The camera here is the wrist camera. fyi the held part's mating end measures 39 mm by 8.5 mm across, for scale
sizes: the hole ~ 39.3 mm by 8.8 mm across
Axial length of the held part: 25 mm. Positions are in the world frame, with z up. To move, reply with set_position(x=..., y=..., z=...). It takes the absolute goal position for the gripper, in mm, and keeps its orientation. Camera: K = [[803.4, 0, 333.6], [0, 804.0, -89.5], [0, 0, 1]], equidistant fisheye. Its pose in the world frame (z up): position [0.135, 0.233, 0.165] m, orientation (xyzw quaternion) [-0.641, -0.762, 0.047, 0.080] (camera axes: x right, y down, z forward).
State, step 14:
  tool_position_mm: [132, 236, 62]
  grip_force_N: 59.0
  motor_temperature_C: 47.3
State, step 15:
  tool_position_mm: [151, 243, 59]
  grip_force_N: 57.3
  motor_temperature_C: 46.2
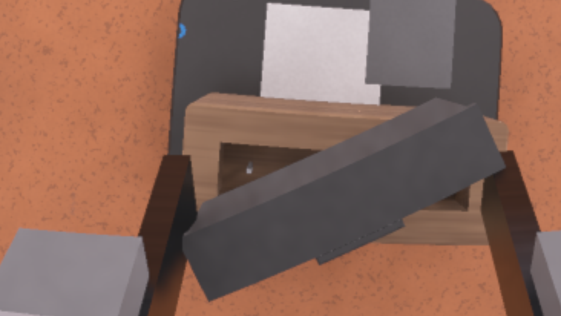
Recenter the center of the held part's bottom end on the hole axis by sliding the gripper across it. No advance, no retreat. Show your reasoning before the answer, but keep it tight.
Now at [151, 243, 59]
Move by [0, 2, 0]
x: 151 + 0 = 151
y: 243 + 2 = 245
z: 59 + 0 = 59
So: set_position(x=151, y=245, z=59)
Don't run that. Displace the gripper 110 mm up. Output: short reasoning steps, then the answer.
Now at [151, 243, 59]
Move by [0, 0, 110]
x: 151 + 0 = 151
y: 243 + 0 = 243
z: 59 + 110 = 169
So: set_position(x=151, y=243, z=169)
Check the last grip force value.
57.3 N
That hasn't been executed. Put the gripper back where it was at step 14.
set_position(x=132, y=236, z=62)
